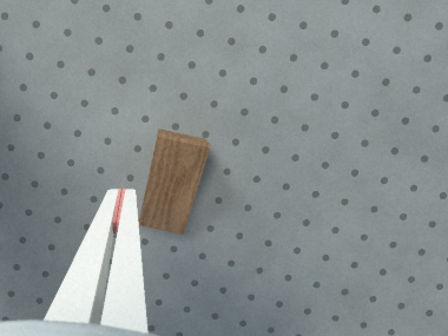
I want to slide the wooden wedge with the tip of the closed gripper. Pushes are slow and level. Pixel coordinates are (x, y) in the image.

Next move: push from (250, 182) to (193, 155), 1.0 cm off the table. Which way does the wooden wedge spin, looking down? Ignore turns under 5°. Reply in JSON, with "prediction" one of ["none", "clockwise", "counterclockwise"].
{"prediction": "counterclockwise"}
